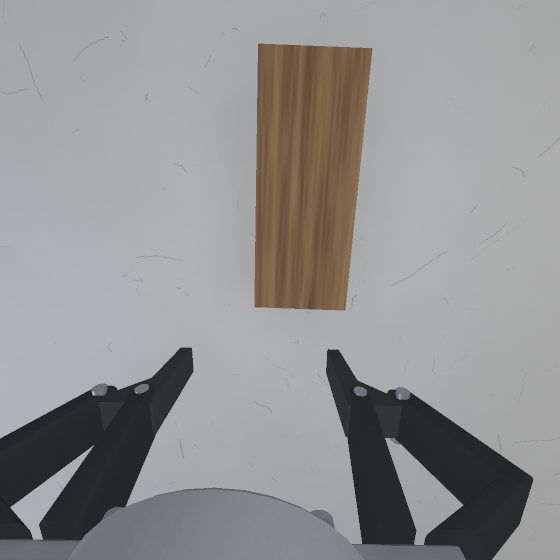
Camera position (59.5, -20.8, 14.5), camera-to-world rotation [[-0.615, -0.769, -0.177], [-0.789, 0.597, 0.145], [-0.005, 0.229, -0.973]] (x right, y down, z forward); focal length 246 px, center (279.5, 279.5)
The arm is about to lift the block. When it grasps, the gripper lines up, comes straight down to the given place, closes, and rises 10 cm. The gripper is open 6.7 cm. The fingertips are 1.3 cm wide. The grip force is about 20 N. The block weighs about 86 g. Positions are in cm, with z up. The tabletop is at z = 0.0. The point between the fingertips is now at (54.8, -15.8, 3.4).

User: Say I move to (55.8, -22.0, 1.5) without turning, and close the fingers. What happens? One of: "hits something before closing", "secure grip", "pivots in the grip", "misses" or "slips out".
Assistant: hits something before closing

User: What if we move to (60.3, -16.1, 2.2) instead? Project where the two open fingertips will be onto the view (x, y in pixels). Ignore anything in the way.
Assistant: (131, 266) and (263, 267)

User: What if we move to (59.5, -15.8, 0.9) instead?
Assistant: (152, 276) and (270, 278)
